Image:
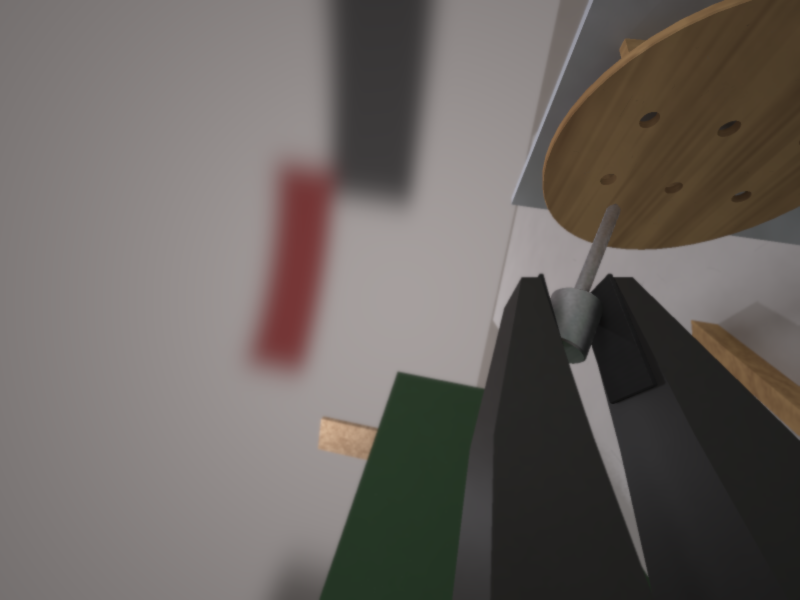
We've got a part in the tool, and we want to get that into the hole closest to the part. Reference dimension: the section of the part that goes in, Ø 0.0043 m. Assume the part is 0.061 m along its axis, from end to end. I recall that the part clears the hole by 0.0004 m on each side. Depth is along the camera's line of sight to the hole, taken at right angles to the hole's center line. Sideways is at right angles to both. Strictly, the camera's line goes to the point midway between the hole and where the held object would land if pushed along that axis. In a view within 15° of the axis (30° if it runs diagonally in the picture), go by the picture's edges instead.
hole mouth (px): (608, 179)
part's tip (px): (615, 205)
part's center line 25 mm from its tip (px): (594, 257)
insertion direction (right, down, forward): [0.20, -0.86, 0.47]
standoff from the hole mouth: 12.8 mm
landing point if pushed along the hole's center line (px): (611, 179)
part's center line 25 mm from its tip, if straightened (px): (624, 262)

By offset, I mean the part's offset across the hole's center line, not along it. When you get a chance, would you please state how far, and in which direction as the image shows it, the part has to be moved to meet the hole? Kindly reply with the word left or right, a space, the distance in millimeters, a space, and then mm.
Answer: left 1.0 mm

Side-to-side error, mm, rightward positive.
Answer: 1.0 mm
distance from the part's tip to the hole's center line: 1.1 mm
